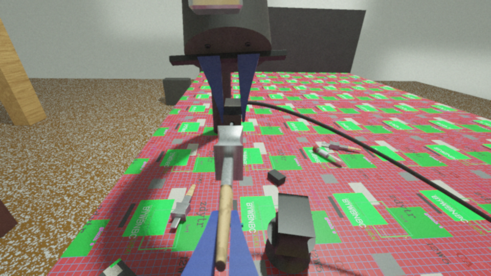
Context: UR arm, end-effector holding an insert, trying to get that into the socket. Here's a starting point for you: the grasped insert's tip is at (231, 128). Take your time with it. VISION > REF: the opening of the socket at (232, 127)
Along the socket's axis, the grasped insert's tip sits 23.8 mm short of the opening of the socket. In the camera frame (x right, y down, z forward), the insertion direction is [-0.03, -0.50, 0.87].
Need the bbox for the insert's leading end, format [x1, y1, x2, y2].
[230, 122, 233, 133]
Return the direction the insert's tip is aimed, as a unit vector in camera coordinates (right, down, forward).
[-0.02, -0.50, 0.87]
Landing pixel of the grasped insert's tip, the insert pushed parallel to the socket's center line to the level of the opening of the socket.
(232, 114)
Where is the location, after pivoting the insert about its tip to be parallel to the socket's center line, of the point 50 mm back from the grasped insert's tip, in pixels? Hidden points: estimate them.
(229, 176)
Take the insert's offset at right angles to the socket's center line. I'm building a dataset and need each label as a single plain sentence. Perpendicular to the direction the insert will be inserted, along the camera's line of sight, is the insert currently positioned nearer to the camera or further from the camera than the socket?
It is positioned nearer to the camera.
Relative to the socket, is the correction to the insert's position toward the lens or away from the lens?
Away from the lens
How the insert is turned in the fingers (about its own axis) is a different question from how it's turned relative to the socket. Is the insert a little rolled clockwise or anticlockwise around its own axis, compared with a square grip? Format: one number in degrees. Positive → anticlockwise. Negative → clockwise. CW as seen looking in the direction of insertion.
0
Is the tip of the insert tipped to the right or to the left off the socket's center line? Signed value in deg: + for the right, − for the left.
+1
